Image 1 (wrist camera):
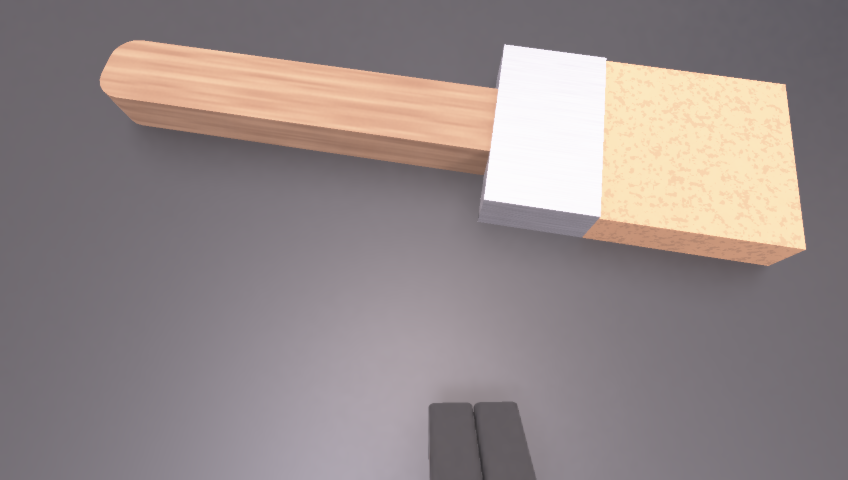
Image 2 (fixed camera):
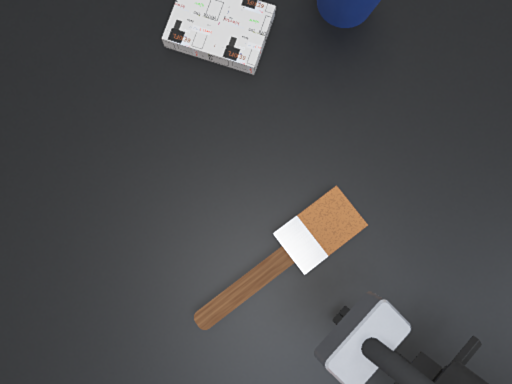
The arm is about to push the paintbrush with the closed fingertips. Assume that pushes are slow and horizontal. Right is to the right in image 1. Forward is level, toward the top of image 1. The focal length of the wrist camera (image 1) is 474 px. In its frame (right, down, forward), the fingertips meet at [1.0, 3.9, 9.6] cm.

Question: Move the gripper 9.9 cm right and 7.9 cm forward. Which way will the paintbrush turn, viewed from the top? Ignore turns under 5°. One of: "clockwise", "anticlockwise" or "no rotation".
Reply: anticlockwise

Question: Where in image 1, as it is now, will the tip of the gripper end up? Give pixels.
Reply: [839, 106]
